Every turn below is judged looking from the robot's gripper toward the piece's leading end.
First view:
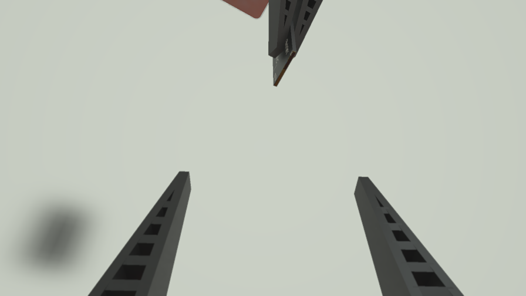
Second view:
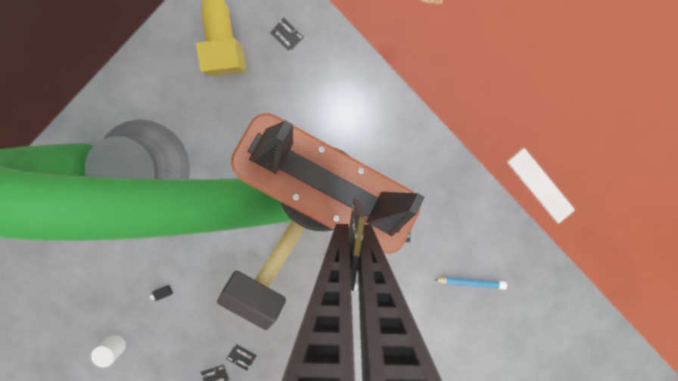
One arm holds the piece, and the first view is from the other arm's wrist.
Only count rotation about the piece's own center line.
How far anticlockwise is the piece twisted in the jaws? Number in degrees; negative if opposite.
-6.2
